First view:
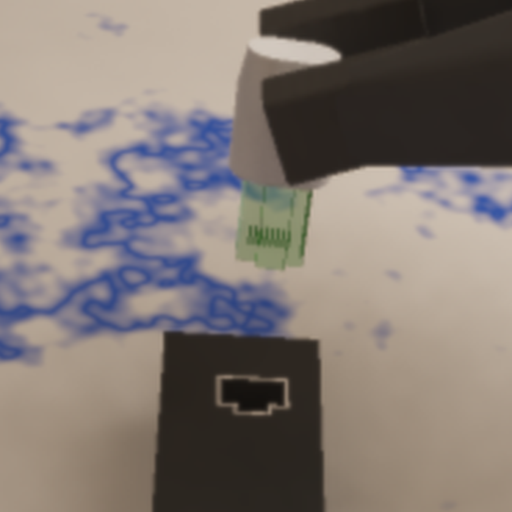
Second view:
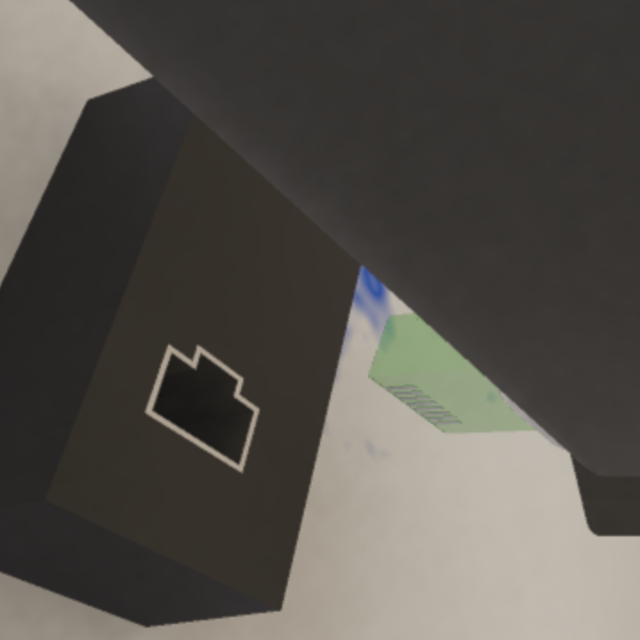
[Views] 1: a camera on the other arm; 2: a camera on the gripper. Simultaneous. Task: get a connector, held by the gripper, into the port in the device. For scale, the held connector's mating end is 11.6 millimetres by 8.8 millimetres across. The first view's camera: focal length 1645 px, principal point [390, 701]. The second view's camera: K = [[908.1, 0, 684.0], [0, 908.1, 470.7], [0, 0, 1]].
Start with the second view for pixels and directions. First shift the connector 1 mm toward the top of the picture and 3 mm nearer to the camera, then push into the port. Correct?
Not yet. That move goes the wrong way. Swing the connector's tail end 6° toward the top of the picture and 10° further from the camera, pivoting on its tip. Move the connector 1 mm toward the top of the picture and 3 mm further from the camera. Then guide it straight in.
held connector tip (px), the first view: [268, 256]
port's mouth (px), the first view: [252, 391]
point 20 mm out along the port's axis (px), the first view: [257, 304]
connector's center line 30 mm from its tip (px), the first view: [290, 87]
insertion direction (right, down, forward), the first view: [-0.10, 0.65, 0.76]
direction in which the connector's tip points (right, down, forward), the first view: [-0.17, 0.77, 0.61]
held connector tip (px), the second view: [416, 377]
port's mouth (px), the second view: [206, 410]
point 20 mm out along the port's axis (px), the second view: [359, 379]
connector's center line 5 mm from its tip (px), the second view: [456, 374]
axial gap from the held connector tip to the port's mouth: 28 mm
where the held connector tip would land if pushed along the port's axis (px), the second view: [188, 423]
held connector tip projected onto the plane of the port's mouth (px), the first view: [261, 383]

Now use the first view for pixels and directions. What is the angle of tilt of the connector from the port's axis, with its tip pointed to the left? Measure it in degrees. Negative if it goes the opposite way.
+4

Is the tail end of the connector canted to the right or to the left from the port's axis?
right
